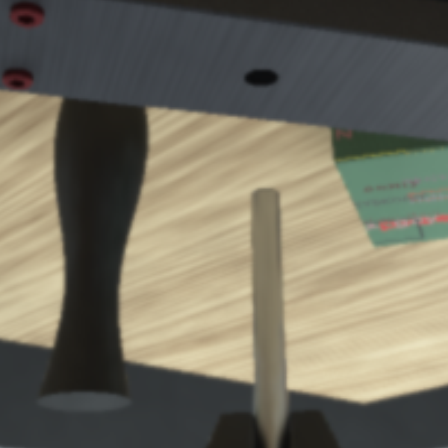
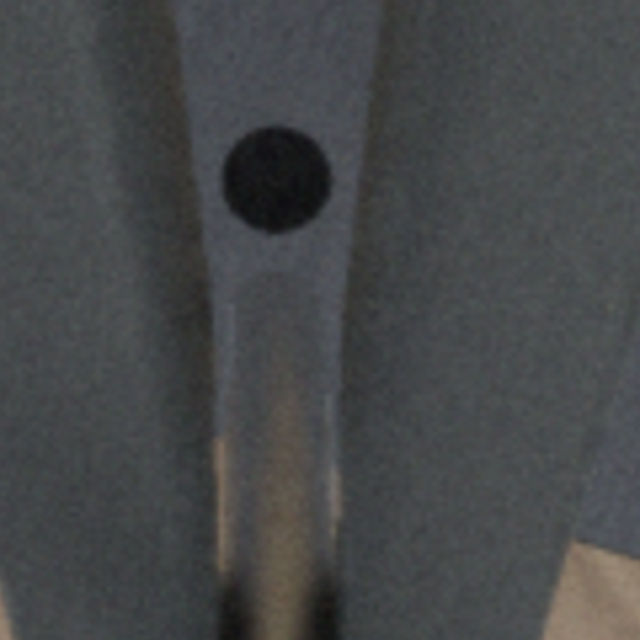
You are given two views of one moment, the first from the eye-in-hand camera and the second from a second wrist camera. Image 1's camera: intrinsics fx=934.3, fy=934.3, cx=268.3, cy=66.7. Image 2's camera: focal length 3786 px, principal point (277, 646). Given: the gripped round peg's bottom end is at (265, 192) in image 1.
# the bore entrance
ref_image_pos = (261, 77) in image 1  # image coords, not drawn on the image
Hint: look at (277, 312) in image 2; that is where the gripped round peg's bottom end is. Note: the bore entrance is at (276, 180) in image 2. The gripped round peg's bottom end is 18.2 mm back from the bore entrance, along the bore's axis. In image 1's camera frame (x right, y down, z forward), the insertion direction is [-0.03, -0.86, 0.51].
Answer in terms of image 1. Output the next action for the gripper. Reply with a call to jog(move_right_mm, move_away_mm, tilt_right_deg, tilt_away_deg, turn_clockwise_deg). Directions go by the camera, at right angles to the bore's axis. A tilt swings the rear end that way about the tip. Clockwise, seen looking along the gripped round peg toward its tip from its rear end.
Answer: jog(0.0, -0.5, 0, 0, 0)
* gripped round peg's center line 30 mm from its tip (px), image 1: (271, 418)
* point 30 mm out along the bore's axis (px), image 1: (267, 273)
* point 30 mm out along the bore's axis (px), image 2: (277, 394)
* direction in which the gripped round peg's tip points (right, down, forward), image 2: [0.00, -0.39, 0.92]
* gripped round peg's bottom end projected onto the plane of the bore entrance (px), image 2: (276, 189)
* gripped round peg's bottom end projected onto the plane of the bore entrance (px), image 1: (261, 79)
